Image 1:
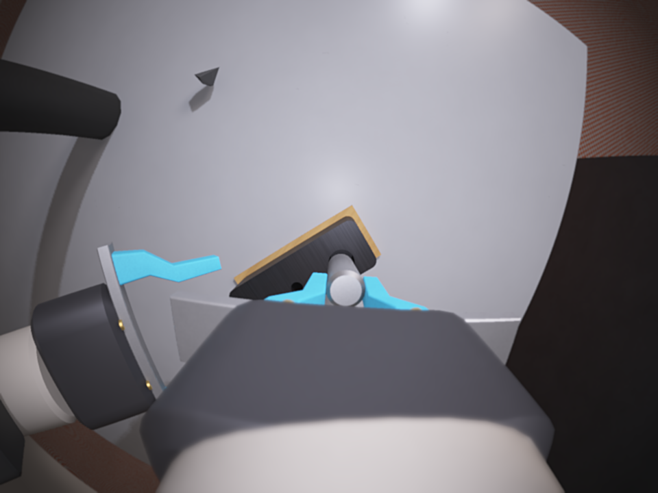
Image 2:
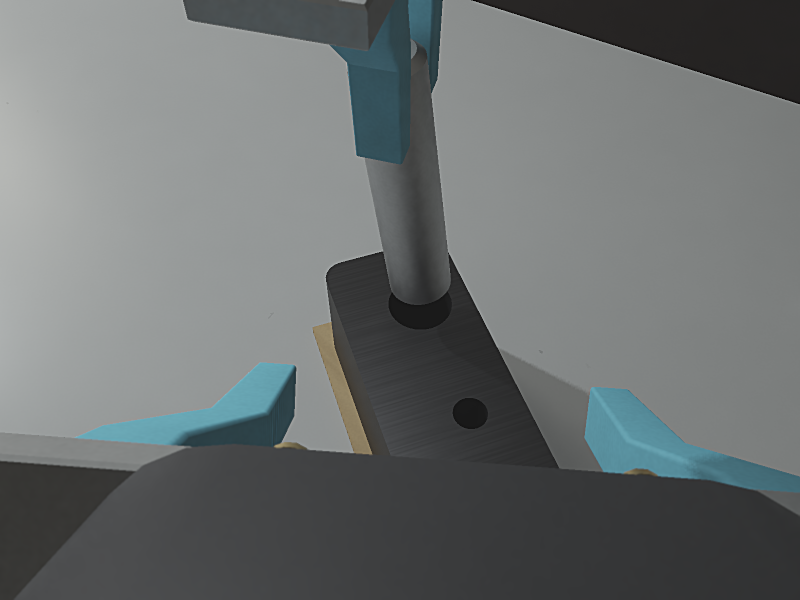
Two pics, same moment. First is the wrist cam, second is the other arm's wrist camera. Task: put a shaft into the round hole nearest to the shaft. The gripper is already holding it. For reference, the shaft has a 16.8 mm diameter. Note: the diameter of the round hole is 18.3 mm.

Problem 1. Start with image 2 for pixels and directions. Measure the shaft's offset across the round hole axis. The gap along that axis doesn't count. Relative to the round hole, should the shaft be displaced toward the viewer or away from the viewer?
Away from the viewer

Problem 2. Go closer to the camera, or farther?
Farther.

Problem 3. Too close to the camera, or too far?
Too close.

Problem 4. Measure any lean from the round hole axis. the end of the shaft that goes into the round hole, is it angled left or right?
right

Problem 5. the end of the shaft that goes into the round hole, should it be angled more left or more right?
left

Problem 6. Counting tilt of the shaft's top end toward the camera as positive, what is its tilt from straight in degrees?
-2°
